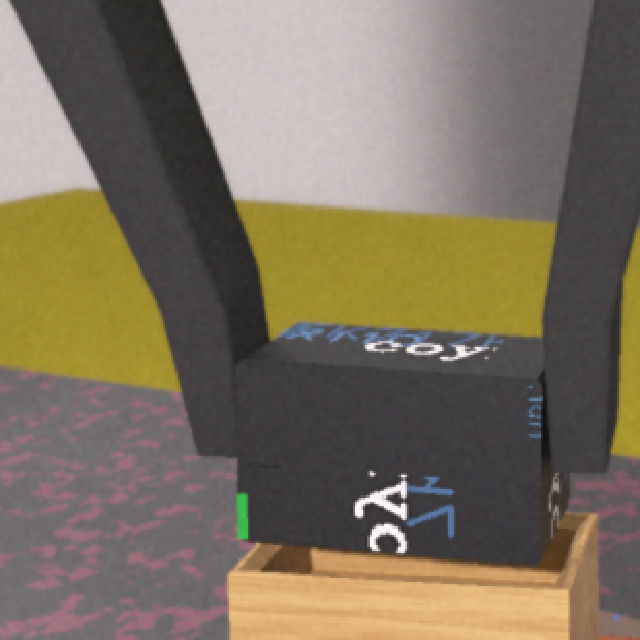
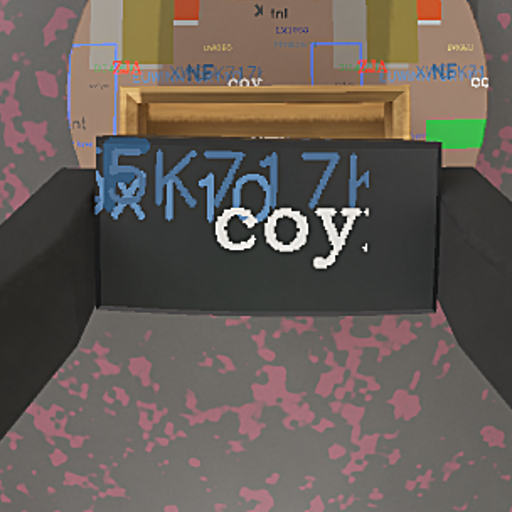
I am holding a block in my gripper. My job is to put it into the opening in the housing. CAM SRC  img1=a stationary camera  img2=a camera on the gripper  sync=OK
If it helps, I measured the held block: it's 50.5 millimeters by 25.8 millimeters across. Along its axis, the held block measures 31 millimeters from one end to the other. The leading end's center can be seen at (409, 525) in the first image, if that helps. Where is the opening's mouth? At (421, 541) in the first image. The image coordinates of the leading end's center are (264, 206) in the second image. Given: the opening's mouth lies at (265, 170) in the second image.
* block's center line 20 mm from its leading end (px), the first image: (409, 412)
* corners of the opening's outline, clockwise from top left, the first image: (308, 505), (577, 519), (552, 582), (253, 565)
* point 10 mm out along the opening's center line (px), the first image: (420, 486)
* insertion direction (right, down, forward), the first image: [0.01, 0.99, 0.12]
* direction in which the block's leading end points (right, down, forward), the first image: [-0.02, 0.99, 0.13]
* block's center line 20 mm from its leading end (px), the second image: (267, 220)
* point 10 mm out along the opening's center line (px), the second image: (265, 173)
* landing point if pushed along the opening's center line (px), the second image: (264, 202)
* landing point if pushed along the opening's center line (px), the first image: (410, 556)
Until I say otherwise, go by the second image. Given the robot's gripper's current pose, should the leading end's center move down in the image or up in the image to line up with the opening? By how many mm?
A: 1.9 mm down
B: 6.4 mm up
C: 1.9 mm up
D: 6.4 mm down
B
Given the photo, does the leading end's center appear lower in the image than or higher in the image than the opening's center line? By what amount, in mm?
6.4 mm lower
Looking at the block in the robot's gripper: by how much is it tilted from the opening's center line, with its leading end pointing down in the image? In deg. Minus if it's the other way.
0
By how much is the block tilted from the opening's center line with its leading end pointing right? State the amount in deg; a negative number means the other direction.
-1
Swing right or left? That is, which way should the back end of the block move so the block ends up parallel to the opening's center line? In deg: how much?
1° left
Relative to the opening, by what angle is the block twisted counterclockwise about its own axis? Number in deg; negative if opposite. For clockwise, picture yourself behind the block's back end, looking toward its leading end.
-1
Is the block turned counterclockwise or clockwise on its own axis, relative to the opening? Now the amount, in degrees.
1° clockwise
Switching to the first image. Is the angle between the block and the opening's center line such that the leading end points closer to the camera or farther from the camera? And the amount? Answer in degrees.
0°
